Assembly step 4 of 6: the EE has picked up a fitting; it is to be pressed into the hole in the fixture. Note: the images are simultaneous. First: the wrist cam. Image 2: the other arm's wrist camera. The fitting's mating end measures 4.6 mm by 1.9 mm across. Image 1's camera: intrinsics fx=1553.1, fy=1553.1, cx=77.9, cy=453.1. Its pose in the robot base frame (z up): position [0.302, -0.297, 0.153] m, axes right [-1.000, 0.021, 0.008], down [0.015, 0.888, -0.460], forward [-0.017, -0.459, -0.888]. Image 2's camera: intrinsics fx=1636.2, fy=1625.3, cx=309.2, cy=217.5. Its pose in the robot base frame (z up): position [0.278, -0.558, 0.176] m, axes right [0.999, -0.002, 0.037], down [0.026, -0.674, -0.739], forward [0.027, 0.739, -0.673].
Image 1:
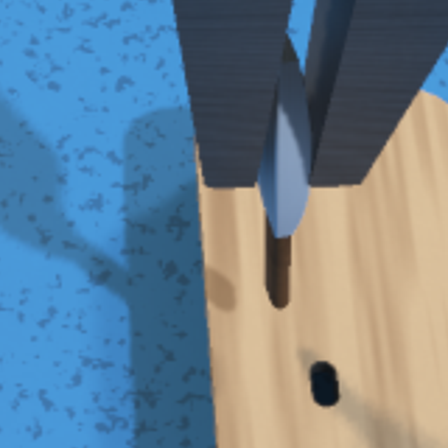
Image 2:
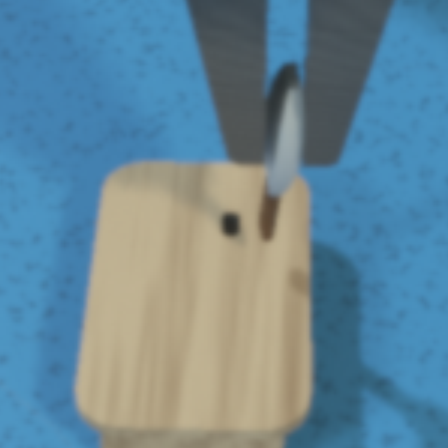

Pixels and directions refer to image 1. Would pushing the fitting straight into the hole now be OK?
No. Swing the fitting's upper end 8° right and 7° to the near side, pivoting on its leading end. Roll it 10° clockwise, as seen from its upper end. Shift the fitting 7 mm right and 6 mm to the near side. Then guide it straight in.
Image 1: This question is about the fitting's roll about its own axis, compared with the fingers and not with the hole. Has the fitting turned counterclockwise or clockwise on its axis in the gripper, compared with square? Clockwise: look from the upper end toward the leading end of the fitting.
Counterclockwise
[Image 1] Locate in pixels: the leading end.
(276, 293)
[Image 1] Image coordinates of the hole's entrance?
(324, 383)
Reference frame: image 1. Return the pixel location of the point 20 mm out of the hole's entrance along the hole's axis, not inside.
(356, 278)
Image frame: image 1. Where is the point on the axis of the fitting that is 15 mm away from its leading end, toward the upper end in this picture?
(278, 189)
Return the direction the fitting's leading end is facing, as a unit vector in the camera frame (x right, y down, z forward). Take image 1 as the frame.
[0.09, 0.59, 0.80]
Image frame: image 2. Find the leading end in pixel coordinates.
(265, 229)
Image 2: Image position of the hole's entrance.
(230, 224)
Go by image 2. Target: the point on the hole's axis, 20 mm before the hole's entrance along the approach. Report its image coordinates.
(231, 120)
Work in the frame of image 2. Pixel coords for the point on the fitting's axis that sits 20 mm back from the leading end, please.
(281, 139)
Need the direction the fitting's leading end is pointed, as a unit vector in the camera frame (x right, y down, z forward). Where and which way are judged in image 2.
[-0.13, 0.62, 0.78]
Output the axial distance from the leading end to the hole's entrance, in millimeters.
6
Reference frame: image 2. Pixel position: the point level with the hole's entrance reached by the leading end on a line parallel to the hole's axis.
(264, 259)
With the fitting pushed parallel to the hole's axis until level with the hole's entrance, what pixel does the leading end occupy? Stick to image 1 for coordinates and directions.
(269, 324)
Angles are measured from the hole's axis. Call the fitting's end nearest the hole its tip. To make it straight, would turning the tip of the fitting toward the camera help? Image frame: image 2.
Yes
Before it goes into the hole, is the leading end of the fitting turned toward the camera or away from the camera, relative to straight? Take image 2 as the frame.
away
